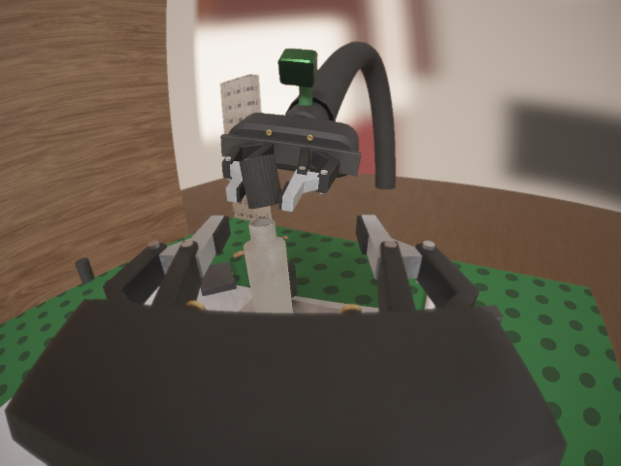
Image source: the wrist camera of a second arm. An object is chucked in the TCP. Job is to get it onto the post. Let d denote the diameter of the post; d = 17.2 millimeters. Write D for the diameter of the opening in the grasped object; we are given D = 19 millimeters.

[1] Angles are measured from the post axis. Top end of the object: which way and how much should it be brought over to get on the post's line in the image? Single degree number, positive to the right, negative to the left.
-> 6°
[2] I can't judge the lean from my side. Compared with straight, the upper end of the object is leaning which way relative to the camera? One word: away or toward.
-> away
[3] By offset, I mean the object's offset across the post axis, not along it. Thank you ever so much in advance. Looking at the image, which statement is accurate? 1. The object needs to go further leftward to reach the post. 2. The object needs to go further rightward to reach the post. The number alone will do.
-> 1
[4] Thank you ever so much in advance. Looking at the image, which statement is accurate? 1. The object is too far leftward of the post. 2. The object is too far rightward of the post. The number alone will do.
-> 2
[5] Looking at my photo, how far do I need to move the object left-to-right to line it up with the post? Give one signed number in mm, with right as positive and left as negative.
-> -4.2 mm
